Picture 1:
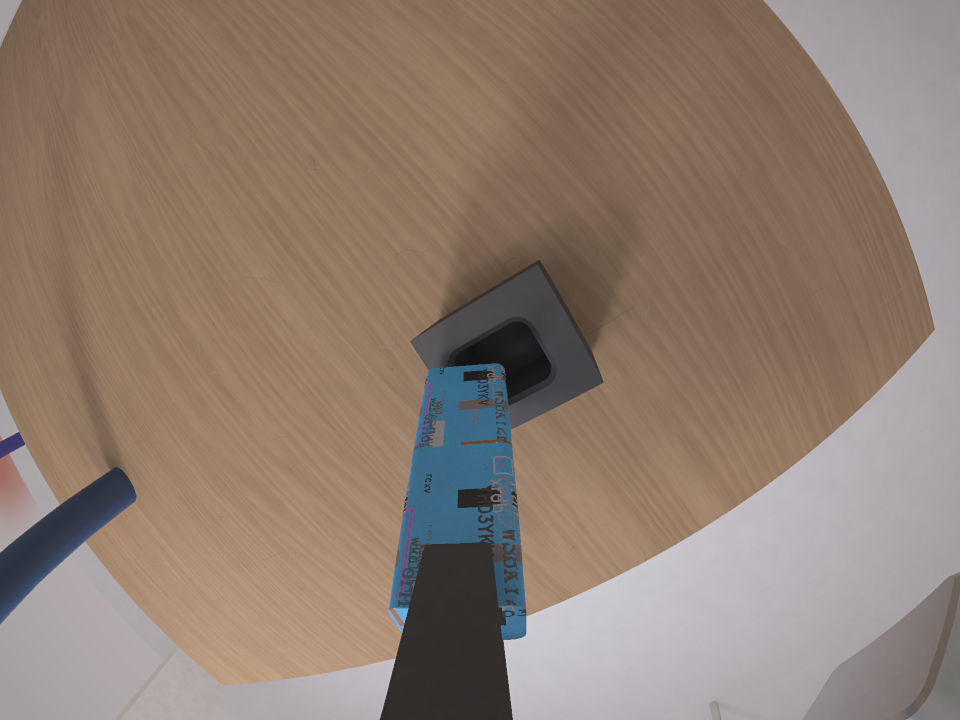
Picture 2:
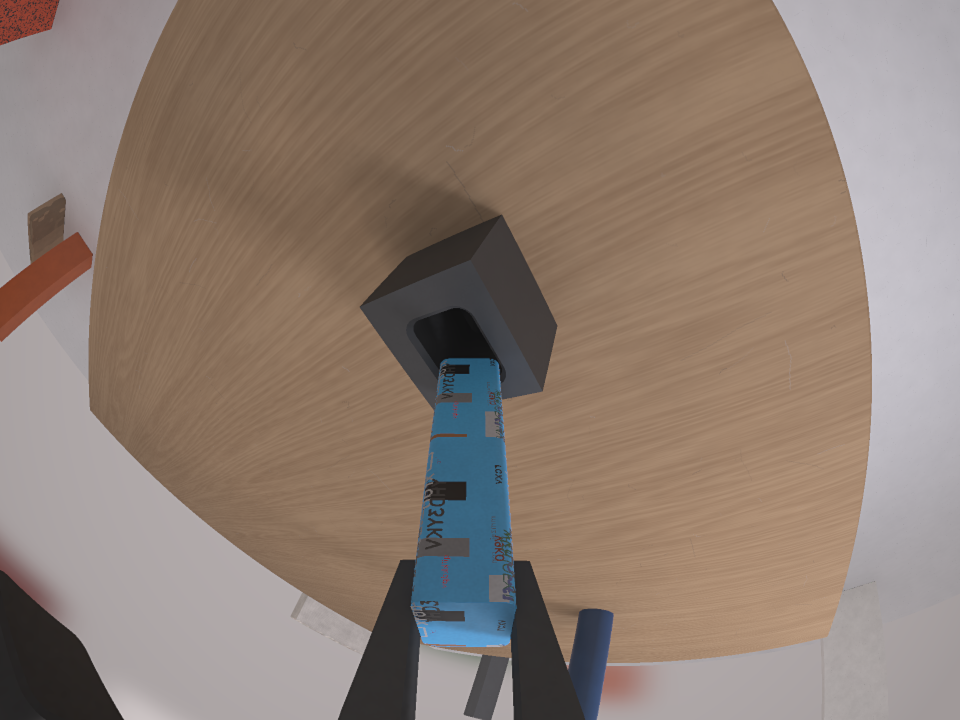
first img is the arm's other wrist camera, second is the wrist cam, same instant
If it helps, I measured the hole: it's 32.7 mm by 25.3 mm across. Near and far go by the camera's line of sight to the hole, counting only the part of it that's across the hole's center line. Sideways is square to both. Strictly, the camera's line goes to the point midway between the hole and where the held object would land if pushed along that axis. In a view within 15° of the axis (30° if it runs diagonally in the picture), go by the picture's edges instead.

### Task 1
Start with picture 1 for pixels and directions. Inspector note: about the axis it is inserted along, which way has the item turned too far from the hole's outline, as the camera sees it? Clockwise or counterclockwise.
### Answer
clockwise
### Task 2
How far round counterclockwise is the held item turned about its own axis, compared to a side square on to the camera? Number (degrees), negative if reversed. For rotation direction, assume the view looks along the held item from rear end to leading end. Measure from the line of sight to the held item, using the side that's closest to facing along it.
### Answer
8
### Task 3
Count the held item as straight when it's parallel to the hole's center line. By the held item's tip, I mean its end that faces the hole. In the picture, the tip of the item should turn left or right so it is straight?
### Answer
right
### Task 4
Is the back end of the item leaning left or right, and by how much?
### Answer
Right, 14°
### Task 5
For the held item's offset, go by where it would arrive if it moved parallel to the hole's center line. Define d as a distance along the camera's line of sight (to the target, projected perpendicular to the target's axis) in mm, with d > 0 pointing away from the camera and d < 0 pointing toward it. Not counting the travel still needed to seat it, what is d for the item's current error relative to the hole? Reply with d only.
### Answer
11.5
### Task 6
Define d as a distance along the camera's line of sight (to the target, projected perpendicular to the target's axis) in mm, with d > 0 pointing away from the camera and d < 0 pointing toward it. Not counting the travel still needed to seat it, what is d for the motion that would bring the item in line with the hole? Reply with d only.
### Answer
-11.5
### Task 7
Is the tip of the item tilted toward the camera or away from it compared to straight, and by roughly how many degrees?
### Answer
Toward the camera, 11°
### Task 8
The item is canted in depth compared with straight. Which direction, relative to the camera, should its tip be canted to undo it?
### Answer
Away from the camera
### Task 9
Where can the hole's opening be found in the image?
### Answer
x=501, y=367
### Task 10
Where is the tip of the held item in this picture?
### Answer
x=467, y=389
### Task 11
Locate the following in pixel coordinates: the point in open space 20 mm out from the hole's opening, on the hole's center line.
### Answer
x=495, y=385
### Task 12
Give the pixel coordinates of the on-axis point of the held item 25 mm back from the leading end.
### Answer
x=466, y=434
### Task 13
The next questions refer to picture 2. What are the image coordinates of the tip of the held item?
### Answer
x=469, y=391
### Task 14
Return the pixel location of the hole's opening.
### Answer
x=455, y=353
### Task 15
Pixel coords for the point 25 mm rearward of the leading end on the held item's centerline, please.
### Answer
x=468, y=436
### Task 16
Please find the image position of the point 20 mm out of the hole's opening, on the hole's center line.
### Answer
x=437, y=390
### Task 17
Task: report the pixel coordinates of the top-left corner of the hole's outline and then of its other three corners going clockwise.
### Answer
x=405, y=327, x=462, y=307, x=505, y=379, x=450, y=391
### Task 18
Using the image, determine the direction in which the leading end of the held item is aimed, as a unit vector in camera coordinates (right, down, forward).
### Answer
[0.00, -0.53, 0.85]
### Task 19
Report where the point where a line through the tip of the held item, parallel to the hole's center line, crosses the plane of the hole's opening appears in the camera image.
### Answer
x=473, y=381
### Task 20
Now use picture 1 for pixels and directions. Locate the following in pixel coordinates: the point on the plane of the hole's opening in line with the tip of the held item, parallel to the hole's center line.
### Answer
x=470, y=384
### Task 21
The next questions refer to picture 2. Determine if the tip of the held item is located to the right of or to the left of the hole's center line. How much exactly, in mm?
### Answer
10.6 mm right
